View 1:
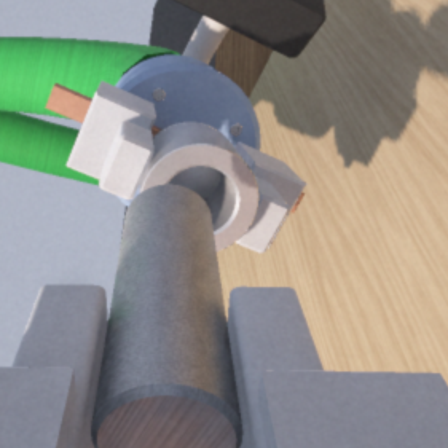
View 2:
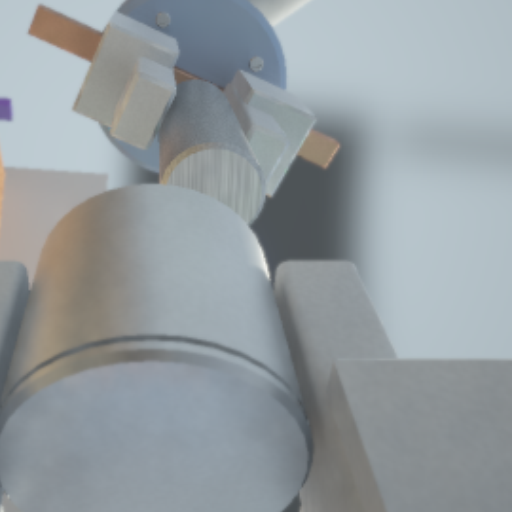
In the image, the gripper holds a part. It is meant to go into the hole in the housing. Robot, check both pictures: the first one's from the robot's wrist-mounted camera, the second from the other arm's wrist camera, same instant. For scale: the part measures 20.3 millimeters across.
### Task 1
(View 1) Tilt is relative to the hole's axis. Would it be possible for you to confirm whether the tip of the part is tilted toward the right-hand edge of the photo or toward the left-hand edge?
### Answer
It is tilted toward the right-hand edge.

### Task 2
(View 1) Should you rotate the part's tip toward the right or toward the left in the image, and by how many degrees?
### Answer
Toward the left, 6°

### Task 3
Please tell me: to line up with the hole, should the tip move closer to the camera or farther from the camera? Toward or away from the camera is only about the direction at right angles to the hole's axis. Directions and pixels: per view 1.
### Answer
Farther

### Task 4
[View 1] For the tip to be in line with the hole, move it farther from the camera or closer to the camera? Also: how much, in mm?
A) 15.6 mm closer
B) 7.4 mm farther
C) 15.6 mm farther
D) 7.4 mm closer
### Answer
B

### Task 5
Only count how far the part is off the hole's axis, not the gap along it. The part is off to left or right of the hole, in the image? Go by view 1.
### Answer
Left

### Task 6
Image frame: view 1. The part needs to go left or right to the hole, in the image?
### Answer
Right

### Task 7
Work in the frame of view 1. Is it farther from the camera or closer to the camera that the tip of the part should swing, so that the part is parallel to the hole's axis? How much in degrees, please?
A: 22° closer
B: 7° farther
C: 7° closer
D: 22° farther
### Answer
B
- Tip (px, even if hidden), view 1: (168, 221)
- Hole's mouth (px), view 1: (199, 202)
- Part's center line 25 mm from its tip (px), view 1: (167, 289)
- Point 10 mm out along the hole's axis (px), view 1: (204, 215)
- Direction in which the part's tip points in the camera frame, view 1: [0.02, -0.47, 0.88]
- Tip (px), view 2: (213, 194)
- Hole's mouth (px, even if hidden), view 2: (151, 279)
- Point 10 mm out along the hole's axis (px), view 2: (151, 239)
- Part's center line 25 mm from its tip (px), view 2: (203, 151)
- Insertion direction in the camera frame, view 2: [0.00, 0.49, -0.87]
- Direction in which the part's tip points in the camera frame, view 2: [-0.01, 0.36, -0.93]
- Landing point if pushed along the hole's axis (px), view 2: (228, 279)
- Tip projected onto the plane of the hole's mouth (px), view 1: (162, 187)
